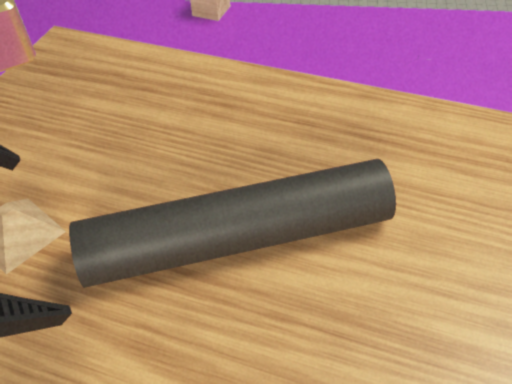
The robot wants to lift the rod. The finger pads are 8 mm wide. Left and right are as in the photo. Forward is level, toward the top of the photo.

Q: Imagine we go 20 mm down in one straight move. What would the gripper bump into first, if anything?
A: Nothing
